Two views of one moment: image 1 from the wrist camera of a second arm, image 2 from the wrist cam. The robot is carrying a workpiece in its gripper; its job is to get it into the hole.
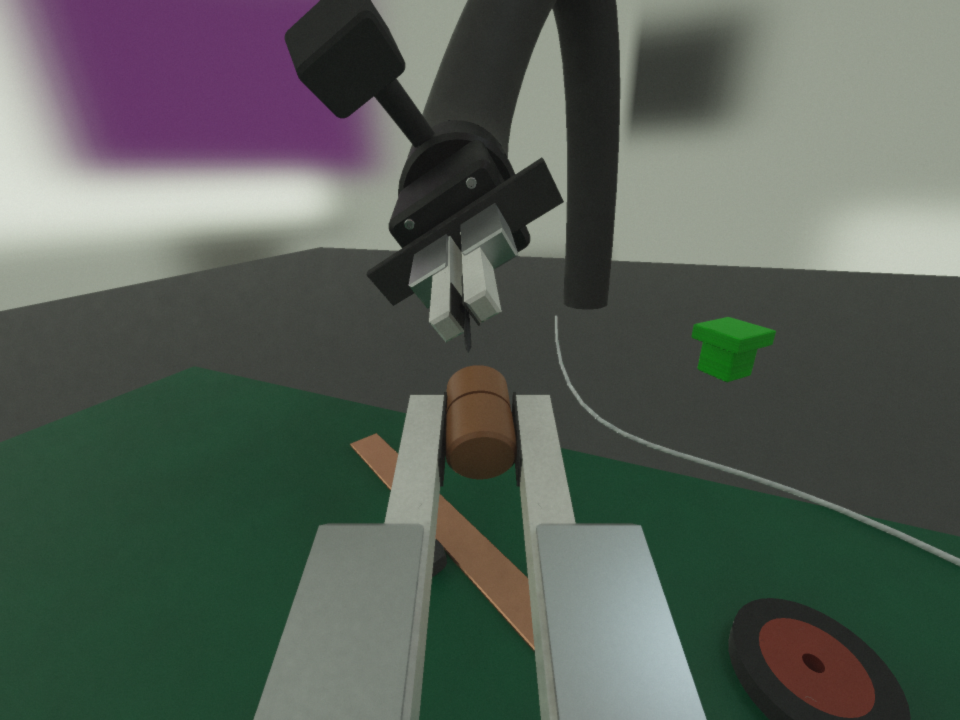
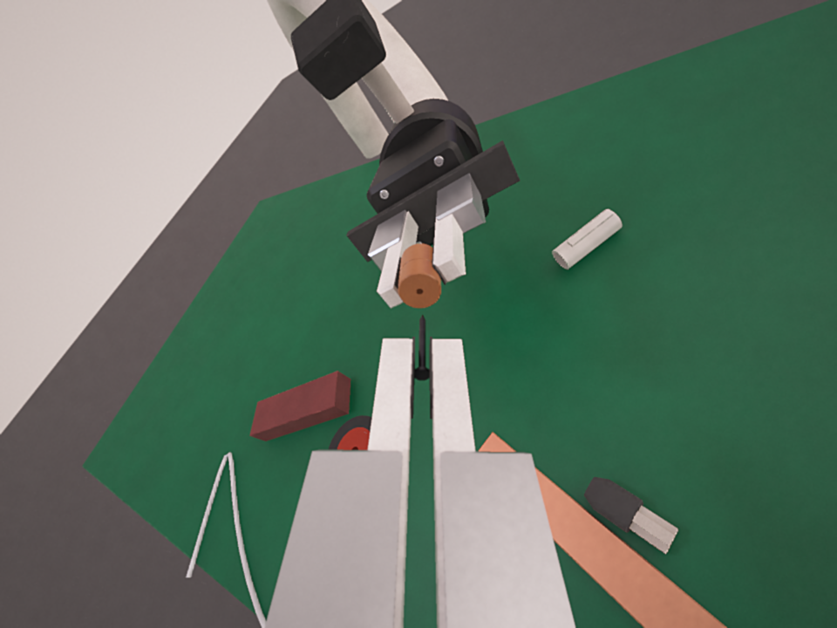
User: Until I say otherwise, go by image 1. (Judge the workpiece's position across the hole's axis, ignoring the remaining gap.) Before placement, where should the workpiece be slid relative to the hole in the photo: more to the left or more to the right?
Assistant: It should be slid more to the right.
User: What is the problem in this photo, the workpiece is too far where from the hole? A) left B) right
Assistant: A
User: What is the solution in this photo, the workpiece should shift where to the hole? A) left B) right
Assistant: B
